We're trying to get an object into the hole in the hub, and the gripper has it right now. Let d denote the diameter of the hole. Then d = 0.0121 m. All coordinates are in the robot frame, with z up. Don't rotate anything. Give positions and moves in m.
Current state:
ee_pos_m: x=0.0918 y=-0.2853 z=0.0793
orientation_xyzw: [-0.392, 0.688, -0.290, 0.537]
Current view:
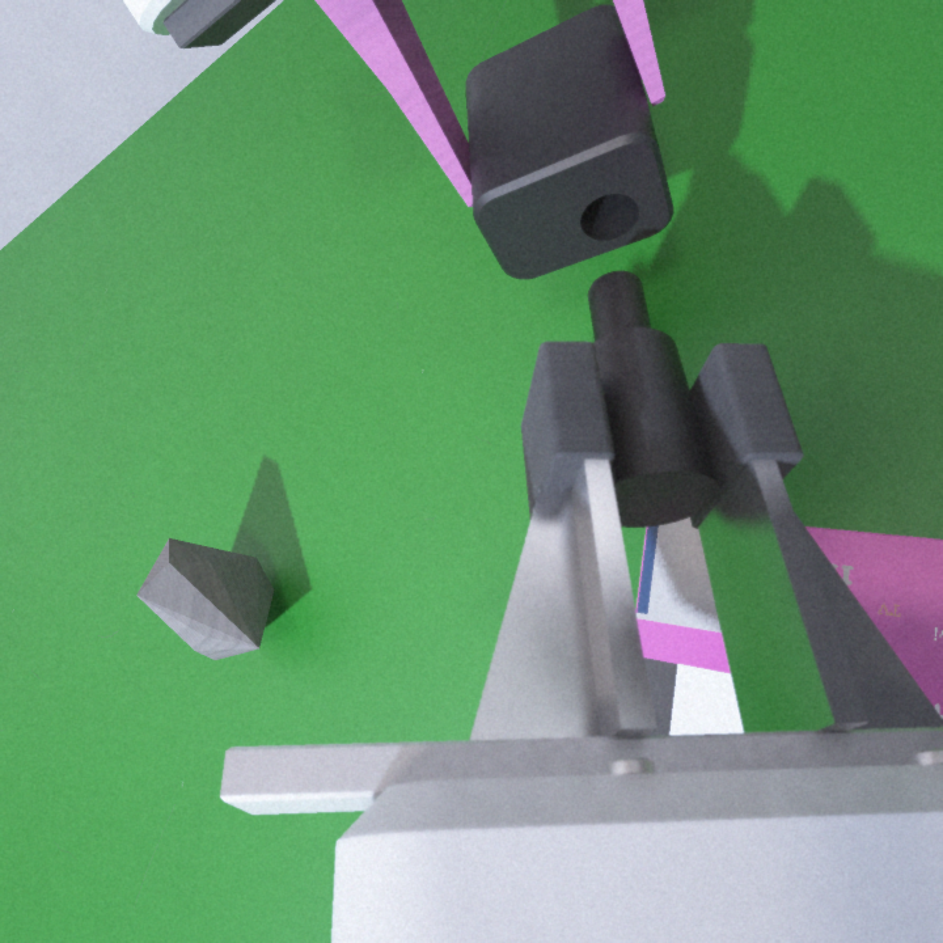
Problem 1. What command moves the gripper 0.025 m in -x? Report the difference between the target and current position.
x=-0.0250 y=0.0000 z=0.0000
